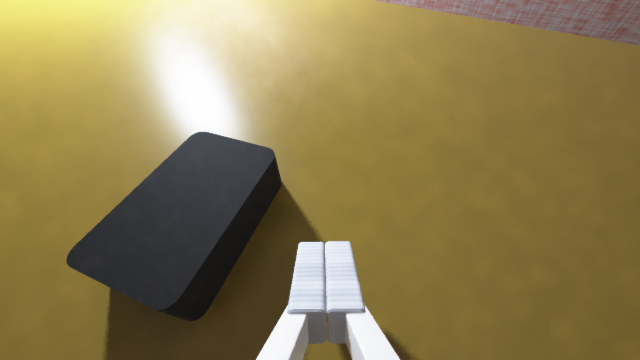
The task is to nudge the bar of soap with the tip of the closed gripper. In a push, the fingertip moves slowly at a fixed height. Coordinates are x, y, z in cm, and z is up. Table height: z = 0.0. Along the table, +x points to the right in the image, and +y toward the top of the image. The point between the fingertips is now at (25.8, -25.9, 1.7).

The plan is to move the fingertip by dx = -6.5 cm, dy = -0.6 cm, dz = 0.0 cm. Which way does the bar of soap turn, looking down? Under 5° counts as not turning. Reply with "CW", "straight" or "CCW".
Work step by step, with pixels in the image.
The push goes from (324, 254) to (172, 269).
In the image, it goes mostly left.
The center of mass is at (197, 210). Projected to the push's height, it's at (194, 206).
The push's line passes below the center of mass.
Pushing left, below the center of mass, turns it clockwise.
Answer: CW

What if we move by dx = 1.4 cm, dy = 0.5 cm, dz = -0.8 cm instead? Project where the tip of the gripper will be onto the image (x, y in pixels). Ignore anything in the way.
(355, 248)

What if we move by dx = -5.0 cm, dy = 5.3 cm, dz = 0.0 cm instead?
(237, 164)

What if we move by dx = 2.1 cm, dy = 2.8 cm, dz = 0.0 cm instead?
(366, 200)

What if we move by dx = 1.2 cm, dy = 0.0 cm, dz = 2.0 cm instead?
(357, 233)

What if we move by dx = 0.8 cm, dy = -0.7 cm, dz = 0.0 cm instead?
(344, 270)
